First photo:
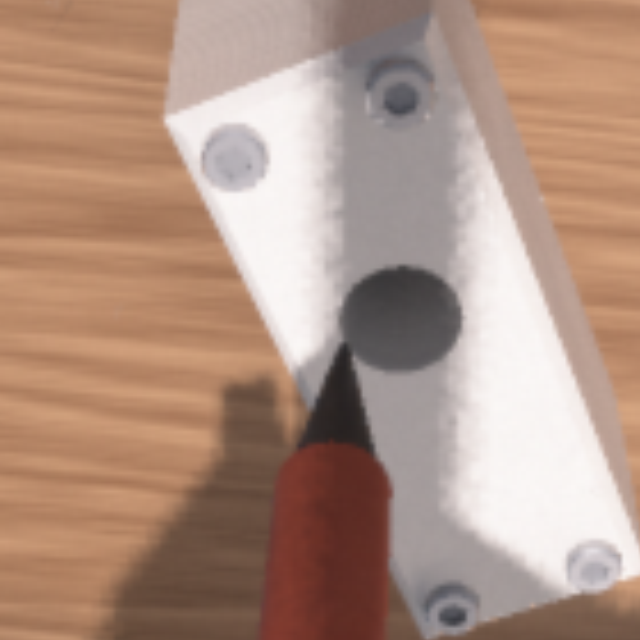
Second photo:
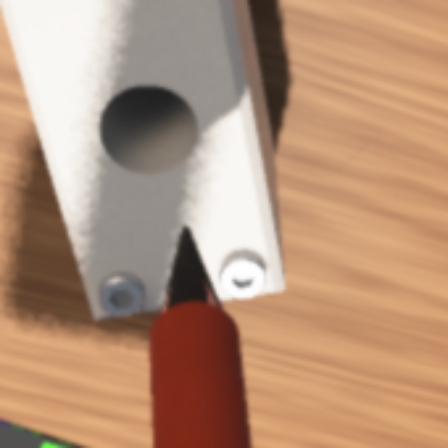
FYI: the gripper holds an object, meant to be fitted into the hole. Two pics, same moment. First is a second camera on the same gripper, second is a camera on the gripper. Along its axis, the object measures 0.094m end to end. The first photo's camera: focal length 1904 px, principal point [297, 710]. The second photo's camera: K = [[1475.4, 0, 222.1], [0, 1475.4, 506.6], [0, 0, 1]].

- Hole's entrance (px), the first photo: [400, 320]
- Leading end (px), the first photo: [344, 346]
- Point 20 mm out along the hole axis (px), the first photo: [406, 429]
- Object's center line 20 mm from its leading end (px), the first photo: [335, 466]
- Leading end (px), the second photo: [185, 229]
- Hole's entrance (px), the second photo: [148, 131]
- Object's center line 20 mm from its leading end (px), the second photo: [192, 321]
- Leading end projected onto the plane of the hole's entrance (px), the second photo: [186, 174]
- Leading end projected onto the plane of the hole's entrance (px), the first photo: [343, 276]
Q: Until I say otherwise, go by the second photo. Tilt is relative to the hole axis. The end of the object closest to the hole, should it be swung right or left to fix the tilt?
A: It should be swung right.
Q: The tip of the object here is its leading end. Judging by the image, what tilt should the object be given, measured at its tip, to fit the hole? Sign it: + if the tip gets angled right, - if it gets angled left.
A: 3°
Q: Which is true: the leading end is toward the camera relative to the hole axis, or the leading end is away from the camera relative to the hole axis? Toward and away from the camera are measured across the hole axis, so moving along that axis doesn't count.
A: Away
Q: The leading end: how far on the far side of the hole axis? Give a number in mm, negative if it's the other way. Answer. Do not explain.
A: 6
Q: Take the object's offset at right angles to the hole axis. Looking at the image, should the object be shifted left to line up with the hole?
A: Yes
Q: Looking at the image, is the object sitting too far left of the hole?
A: No
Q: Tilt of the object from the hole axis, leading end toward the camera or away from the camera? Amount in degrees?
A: 0°
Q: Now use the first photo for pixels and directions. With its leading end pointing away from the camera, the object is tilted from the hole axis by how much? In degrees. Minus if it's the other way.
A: 0
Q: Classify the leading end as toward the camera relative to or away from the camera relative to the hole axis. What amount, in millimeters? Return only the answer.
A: 6 mm toward
